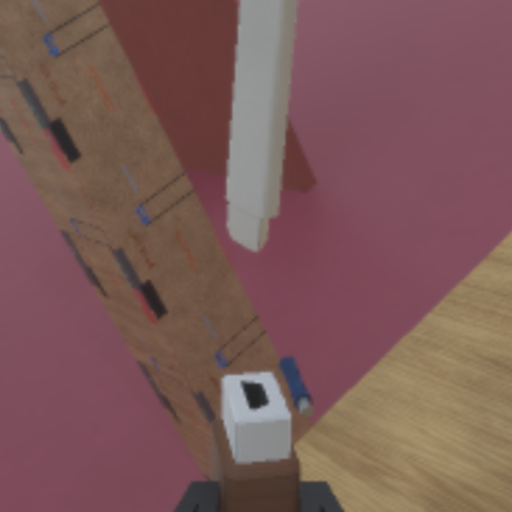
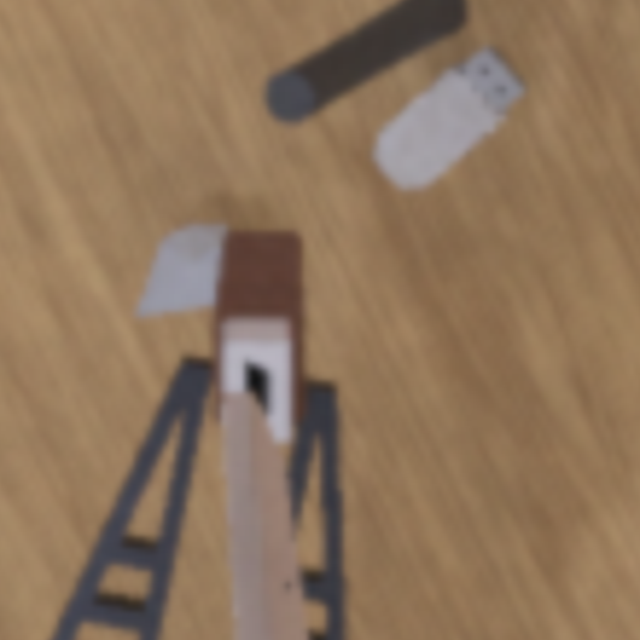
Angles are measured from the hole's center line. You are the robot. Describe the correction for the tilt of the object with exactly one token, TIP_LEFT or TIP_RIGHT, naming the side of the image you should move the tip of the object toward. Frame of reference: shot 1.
TIP_RIGHT

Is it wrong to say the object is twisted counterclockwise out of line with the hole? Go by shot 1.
No

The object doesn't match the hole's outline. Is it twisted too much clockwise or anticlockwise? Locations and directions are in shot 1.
anticlockwise

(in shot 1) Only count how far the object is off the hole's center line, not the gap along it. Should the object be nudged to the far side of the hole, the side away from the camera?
No

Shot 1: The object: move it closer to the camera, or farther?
Closer

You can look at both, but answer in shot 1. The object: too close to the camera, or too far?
Too far

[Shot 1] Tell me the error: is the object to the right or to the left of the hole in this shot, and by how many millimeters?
To the left, 1 millimeter

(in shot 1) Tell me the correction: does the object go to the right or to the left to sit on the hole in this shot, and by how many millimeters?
To the right, 1 millimeter

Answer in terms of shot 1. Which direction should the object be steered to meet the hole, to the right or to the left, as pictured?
It should be steered to the right.
